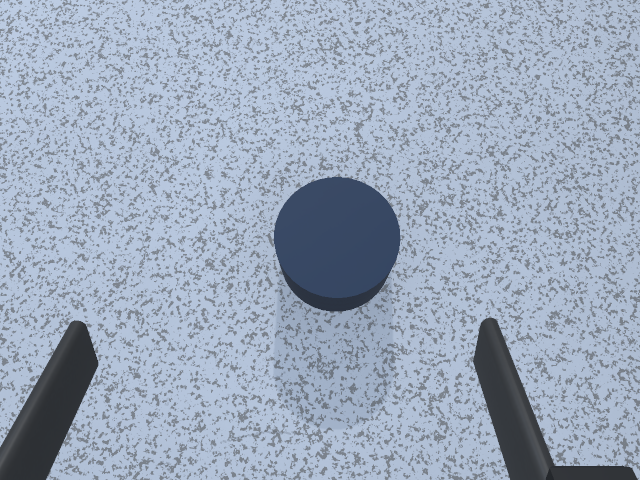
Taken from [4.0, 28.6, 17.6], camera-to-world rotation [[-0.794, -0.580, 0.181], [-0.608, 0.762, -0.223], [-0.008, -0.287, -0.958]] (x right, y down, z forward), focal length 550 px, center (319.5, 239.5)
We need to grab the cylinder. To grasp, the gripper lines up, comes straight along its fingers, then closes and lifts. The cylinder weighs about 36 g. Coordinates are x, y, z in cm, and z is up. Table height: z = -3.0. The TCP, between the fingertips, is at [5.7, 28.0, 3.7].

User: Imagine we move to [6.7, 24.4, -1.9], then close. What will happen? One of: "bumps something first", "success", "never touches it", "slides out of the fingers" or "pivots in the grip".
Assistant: success

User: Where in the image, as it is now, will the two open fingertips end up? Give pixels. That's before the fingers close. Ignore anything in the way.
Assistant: [202, 265] and [465, 263]

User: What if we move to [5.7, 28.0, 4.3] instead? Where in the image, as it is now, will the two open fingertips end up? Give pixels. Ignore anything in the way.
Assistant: [82, 341] and [483, 339]

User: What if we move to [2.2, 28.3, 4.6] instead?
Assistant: [182, 446] and [613, 444]

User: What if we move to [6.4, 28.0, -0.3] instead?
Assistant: [127, 344] and [425, 342]
